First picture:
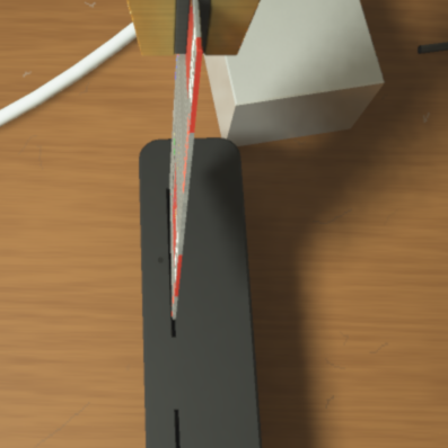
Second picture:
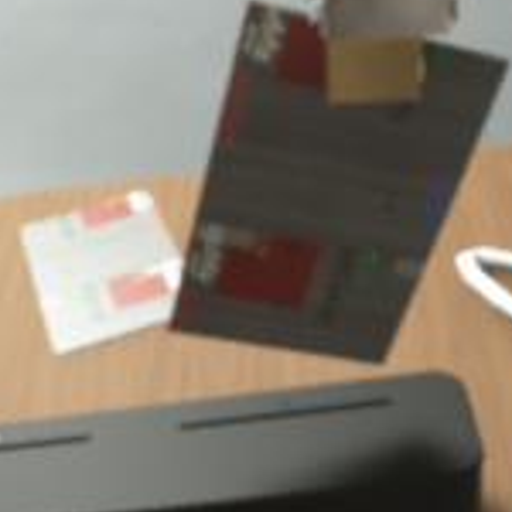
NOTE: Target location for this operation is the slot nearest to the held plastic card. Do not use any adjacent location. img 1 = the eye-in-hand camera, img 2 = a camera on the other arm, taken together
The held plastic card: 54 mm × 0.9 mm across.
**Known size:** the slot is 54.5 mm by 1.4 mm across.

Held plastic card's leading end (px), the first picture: (172, 242)
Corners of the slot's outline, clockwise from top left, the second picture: (184, 424), (386, 399), (387, 403), (184, 428)
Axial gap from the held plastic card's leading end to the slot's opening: 23 mm
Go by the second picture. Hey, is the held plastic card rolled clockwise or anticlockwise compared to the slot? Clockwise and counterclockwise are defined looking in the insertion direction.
Clockwise
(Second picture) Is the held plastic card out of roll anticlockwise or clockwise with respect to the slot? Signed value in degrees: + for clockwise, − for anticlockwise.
2
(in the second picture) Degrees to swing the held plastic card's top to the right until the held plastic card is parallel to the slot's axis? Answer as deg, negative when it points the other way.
-20
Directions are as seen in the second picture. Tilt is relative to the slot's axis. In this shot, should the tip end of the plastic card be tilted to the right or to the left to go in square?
It should be tilted to the right.
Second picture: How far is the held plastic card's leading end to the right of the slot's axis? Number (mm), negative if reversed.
0
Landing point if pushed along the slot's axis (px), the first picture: (171, 259)
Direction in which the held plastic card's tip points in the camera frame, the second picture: [-0.24, 0.70, 0.67]
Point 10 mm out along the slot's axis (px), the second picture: (281, 386)
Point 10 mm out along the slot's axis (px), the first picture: (171, 252)
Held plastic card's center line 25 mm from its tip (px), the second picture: (304, 268)
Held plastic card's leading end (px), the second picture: (277, 348)
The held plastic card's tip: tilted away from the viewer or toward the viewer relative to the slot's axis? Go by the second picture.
Away
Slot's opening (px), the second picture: (285, 414)
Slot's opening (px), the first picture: (171, 259)
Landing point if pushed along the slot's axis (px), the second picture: (286, 414)
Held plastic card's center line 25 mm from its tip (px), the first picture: (176, 189)
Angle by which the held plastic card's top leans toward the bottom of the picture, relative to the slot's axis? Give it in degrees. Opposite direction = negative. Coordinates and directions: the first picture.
-20
